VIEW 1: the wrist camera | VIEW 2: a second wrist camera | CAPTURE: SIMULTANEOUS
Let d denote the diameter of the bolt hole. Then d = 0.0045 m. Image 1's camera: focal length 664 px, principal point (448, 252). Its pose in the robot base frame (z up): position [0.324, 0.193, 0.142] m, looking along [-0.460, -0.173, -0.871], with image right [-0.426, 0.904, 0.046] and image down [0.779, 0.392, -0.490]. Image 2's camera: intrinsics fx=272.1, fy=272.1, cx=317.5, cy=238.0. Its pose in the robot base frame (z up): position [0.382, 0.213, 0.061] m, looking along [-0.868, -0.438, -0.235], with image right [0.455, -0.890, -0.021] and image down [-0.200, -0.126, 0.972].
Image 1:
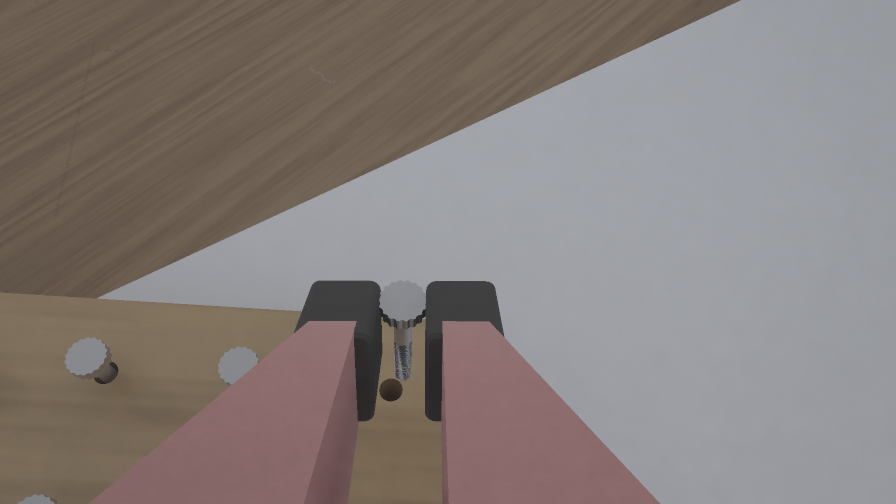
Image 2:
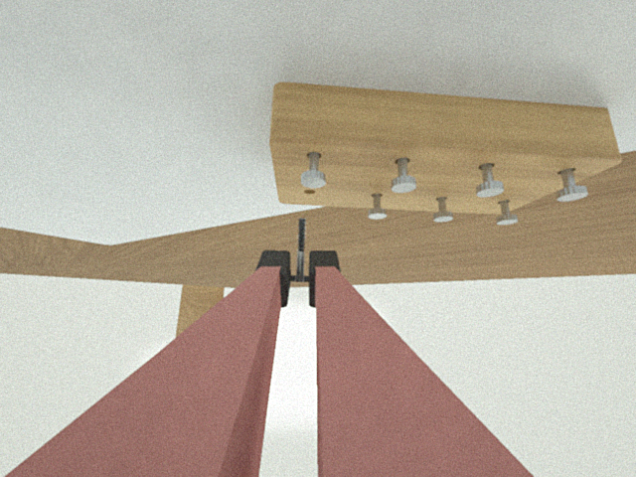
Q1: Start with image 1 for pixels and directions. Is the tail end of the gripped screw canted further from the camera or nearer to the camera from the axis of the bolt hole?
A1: Further

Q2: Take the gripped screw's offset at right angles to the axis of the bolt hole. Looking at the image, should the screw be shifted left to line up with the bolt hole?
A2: Yes

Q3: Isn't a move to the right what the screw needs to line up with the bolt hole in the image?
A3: No

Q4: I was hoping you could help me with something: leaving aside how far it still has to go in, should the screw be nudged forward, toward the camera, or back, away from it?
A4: back

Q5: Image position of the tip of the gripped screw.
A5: (402, 373)

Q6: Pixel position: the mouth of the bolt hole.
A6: (390, 389)

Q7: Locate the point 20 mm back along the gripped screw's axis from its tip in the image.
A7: (403, 314)

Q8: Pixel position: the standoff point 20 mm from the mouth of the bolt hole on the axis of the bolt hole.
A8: (387, 352)

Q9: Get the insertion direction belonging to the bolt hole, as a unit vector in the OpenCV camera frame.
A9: [-0.05, 0.49, 0.87]

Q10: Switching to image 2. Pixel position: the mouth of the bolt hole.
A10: (309, 191)

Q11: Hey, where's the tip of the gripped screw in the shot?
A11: (302, 218)

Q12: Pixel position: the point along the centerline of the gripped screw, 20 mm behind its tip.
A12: (300, 270)

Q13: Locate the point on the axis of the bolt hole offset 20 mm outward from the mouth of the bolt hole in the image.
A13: (308, 241)

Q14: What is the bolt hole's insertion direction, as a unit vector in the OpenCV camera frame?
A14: [0.02, -0.97, 0.24]

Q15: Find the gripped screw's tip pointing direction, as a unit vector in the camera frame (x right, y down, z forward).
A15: [0.03, -0.99, 0.11]

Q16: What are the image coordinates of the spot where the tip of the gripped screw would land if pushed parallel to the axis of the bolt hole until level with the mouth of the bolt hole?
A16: (303, 191)

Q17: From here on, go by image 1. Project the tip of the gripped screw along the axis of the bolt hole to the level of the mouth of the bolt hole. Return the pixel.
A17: (403, 393)
